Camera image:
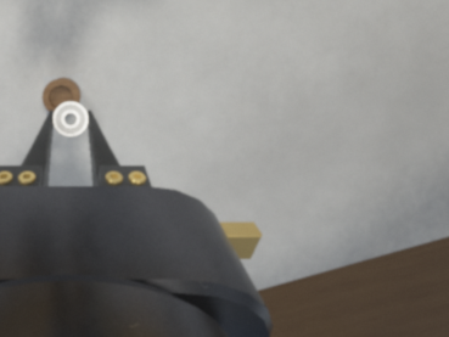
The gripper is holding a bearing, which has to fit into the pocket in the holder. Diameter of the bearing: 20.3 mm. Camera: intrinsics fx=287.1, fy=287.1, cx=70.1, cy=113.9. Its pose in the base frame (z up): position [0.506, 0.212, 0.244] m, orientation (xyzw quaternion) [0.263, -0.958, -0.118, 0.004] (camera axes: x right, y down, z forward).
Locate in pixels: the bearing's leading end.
(70, 120)

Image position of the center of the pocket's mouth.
(61, 97)

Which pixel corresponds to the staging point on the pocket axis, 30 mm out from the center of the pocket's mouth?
(57, 101)

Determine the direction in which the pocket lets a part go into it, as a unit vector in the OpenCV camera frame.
[0.06, -0.15, 0.99]

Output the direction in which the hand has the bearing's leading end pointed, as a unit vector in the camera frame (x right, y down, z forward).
[0.00, 0.12, 0.99]

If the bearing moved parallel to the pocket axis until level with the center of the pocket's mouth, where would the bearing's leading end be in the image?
(75, 105)

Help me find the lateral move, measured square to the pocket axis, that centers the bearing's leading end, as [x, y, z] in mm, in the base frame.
[14.0, 0.7, -0.6]

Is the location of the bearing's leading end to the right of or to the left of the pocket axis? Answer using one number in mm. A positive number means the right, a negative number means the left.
12.4

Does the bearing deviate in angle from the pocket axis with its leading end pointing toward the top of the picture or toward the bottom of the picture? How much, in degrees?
Hard to tell from this view: somewhere between 5° up and 27° down. A closer look or another angle would help.

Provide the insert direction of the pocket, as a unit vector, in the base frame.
[-0.04, 0.06, -1.00]

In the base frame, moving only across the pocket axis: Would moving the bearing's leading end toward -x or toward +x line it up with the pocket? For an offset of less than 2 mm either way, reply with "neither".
+x

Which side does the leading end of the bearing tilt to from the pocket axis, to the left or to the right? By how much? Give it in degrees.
Can't tell exactly from this view: probably between 10° left and 23° right. A closer look or another angle would help.

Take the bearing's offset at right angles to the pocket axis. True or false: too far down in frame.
True
